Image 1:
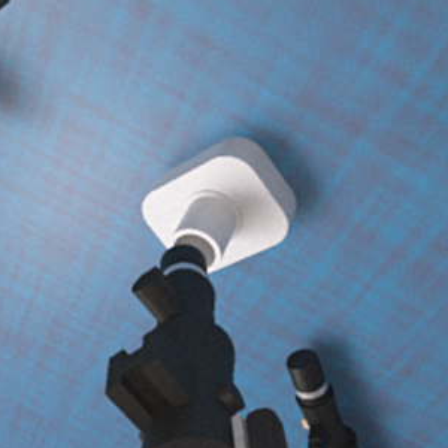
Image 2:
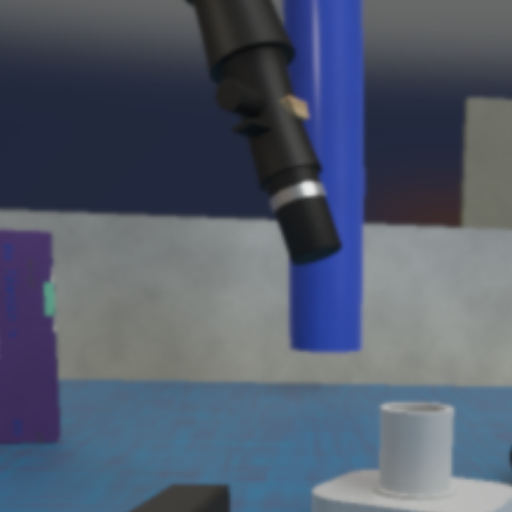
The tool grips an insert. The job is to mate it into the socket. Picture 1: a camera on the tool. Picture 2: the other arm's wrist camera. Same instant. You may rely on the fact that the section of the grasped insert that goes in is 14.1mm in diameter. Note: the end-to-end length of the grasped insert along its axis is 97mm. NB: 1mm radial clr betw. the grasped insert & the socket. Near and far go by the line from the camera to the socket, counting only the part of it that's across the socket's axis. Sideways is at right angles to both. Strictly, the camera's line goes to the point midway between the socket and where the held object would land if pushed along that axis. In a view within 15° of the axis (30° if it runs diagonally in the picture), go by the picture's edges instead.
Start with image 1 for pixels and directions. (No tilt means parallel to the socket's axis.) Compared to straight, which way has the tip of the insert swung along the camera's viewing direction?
Away from the camera
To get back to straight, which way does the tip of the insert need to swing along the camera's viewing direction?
Toward the camera
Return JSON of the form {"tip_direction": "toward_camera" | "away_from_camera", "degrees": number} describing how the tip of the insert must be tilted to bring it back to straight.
{"tip_direction": "toward_camera", "degrees": 19}
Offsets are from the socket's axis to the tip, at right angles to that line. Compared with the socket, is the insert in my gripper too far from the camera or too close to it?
It's too close to the camera.
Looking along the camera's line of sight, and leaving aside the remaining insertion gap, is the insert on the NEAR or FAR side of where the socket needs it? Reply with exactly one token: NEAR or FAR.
NEAR
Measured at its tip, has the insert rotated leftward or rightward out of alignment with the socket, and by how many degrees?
Leftward, 13°
